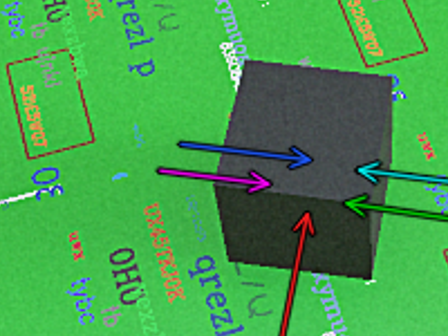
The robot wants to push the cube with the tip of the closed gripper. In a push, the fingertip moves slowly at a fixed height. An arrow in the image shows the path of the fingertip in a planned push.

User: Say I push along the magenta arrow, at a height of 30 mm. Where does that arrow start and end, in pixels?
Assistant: From (159, 170) to (268, 184)

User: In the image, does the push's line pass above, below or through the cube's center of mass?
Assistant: Below it

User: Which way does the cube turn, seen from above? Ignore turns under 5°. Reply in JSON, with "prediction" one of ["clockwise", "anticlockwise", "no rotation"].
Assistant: {"prediction": "anticlockwise"}
